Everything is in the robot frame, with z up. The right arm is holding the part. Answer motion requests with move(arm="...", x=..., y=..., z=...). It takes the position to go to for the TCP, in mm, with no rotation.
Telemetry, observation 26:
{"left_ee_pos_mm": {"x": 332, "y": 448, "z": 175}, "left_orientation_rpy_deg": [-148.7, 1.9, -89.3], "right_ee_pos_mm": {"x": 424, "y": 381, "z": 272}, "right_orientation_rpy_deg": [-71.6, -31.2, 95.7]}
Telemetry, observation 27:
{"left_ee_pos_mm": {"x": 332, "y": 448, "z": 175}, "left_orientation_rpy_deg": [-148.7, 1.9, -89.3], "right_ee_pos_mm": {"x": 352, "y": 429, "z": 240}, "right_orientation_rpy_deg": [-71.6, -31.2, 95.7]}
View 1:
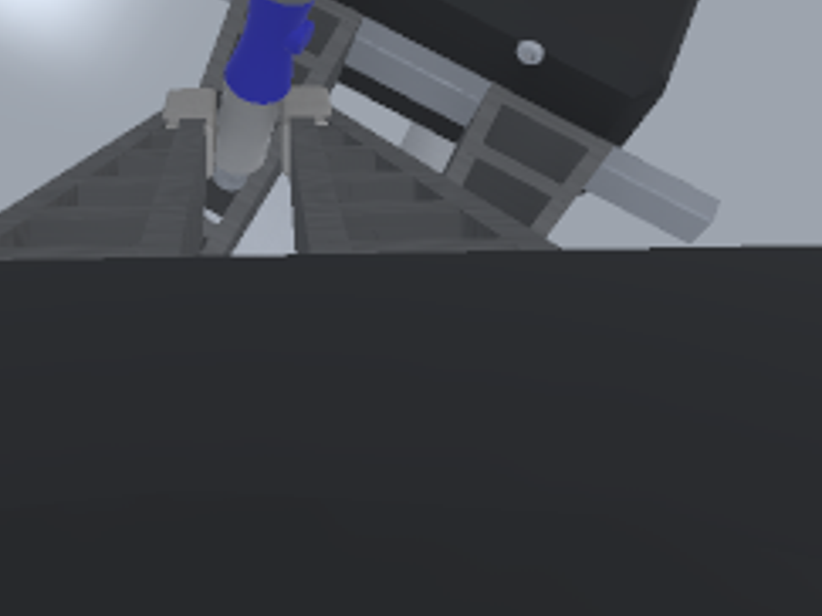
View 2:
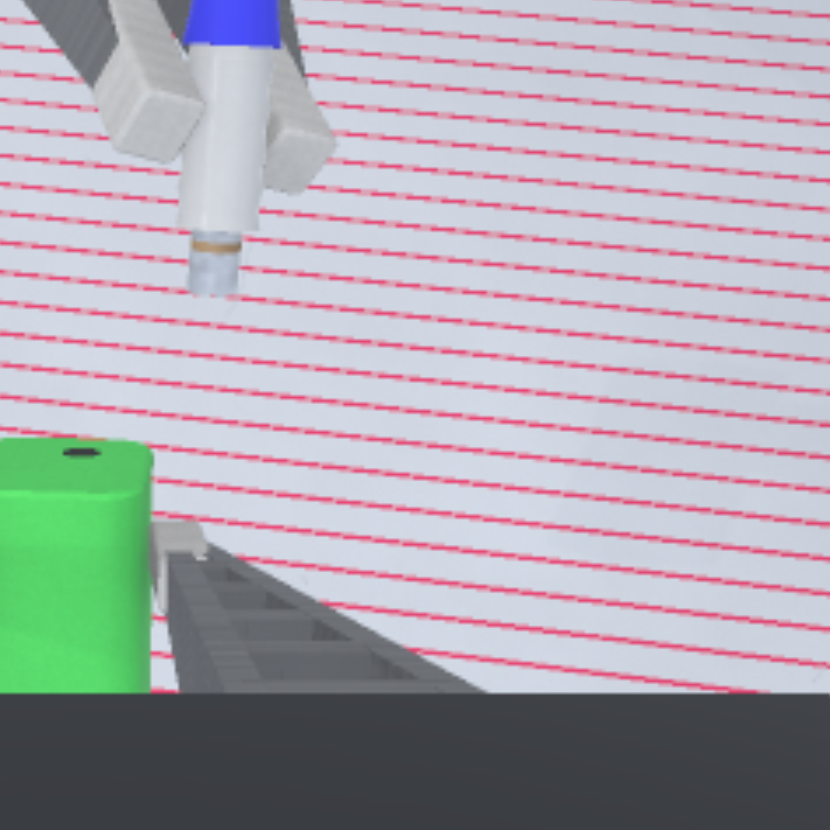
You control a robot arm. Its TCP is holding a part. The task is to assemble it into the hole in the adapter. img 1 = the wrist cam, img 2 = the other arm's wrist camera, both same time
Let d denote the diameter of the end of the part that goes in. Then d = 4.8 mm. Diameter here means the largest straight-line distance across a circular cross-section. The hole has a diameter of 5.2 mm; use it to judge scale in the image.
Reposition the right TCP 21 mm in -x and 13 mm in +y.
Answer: move(arm="right", x=331, y=442, z=240)
